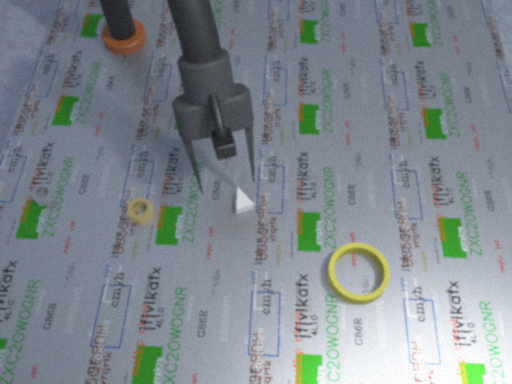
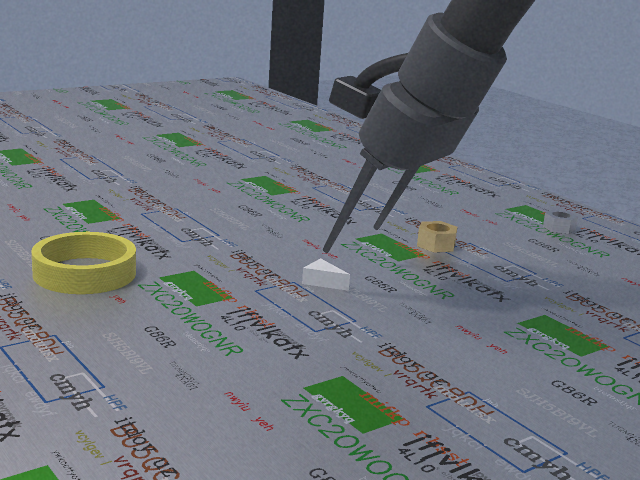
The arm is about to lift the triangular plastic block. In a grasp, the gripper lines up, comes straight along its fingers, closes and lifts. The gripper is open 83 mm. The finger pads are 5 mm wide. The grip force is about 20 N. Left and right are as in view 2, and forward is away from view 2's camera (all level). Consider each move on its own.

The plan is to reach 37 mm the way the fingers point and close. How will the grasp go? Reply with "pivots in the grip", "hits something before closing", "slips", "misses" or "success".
success

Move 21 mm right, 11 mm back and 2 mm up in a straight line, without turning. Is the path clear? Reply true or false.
true

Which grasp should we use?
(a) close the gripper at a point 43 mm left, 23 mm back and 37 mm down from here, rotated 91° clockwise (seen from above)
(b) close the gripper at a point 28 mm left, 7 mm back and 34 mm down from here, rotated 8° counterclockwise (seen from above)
(b)

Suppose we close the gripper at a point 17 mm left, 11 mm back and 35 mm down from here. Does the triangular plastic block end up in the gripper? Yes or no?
Yes

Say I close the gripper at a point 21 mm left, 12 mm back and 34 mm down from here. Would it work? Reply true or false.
true

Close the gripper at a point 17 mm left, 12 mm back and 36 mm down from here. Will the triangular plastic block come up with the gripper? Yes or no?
Yes

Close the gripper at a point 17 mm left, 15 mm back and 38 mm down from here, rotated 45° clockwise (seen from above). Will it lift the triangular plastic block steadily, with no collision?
Yes

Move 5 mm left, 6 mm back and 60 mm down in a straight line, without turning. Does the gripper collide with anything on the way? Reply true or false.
true
